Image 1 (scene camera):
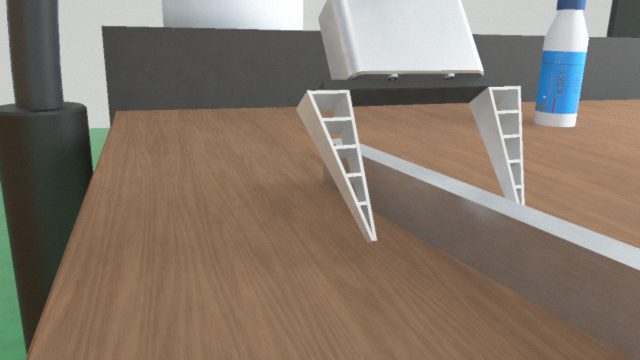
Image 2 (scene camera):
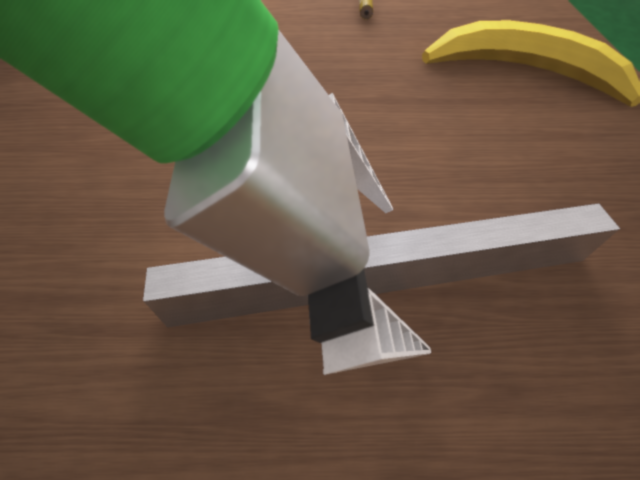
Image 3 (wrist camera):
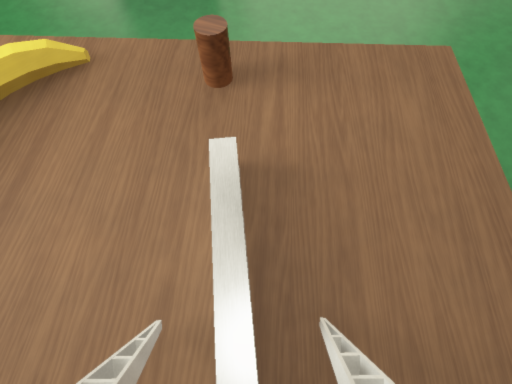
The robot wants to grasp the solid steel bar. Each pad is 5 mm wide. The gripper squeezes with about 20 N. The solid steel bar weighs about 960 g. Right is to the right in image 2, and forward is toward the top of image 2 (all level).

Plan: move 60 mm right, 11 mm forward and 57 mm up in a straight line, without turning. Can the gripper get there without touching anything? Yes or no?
Yes
